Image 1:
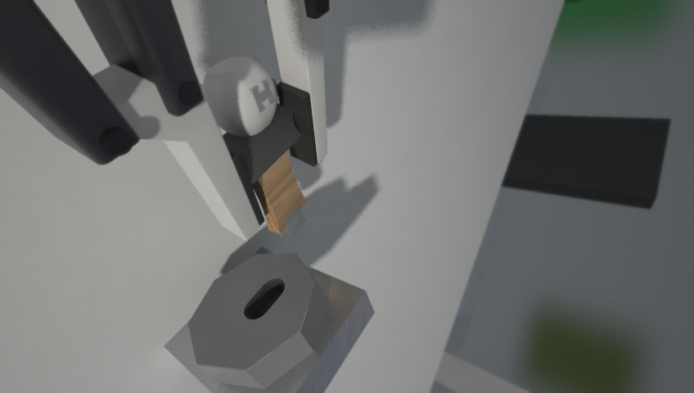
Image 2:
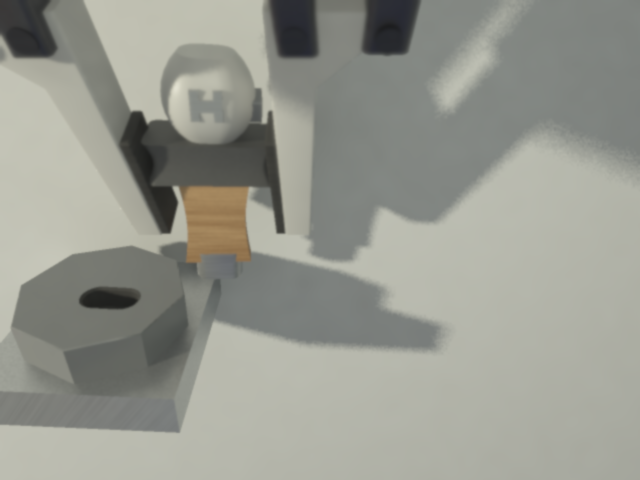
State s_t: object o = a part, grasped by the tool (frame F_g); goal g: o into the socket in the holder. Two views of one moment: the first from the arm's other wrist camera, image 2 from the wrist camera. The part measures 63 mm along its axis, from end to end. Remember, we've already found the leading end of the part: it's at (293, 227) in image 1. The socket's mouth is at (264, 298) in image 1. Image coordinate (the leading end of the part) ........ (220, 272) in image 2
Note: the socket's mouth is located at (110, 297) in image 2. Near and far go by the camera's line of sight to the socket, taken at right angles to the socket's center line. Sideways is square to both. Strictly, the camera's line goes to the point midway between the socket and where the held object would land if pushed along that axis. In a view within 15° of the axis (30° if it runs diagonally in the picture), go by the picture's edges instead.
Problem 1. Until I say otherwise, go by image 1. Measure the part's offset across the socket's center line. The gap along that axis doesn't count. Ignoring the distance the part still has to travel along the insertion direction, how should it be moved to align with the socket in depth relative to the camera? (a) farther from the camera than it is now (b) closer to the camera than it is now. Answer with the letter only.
b
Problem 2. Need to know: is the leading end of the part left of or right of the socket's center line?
right
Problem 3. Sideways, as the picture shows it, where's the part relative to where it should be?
Too far right
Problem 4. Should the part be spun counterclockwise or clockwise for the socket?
Clockwise
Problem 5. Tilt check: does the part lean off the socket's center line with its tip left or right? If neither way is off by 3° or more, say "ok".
left
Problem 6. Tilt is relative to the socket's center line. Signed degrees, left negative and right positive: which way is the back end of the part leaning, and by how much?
+4.0°
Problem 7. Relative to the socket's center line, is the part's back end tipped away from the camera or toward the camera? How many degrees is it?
toward, 5.1°
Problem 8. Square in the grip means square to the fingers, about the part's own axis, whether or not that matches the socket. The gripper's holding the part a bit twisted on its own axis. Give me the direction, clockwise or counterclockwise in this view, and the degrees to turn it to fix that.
Clockwise, 7.4°
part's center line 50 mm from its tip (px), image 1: (245, 109)
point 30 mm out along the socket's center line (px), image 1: (218, 235)
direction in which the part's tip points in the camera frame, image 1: [0.17, 0.74, 0.65]
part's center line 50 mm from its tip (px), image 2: (210, 110)
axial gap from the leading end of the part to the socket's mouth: 2.1 mm
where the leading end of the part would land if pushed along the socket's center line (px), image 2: (220, 277)
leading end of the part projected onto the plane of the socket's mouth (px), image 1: (295, 231)
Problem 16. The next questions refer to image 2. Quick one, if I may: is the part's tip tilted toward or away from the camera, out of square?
Away
